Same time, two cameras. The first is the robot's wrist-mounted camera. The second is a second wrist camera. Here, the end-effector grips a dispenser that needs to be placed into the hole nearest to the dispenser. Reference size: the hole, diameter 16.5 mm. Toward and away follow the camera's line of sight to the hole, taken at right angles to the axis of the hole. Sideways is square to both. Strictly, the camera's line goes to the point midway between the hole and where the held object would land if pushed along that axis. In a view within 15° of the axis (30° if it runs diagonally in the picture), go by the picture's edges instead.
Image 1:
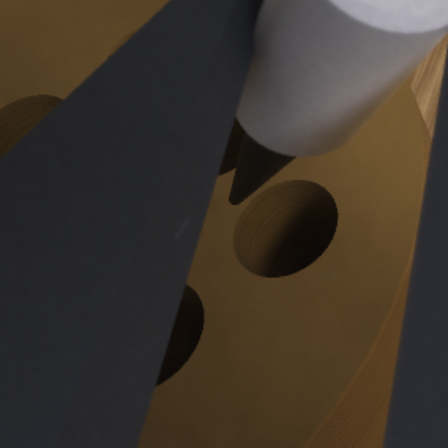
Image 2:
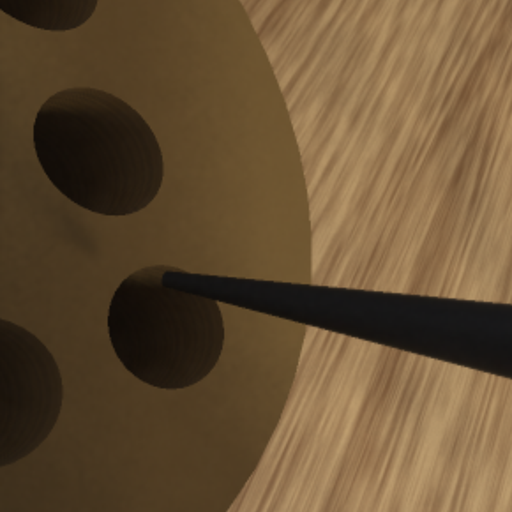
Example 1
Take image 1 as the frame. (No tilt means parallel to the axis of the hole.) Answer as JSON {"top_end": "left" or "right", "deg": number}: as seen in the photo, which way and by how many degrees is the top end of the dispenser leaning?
{"top_end": "right", "deg": 15}
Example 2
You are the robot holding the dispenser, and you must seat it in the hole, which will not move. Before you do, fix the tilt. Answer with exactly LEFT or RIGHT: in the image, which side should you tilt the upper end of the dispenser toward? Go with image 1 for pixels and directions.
LEFT
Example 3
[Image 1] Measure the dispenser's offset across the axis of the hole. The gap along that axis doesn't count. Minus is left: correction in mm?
2.5 mm
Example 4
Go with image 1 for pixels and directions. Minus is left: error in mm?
-2.5 mm
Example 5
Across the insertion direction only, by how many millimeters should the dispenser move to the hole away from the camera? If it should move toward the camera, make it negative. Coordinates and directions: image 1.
-6.4 mm
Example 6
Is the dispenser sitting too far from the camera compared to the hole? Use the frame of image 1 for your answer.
Yes
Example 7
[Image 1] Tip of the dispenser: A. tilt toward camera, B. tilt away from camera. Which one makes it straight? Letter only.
A
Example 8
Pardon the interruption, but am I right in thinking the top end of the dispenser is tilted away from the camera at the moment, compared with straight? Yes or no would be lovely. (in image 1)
No
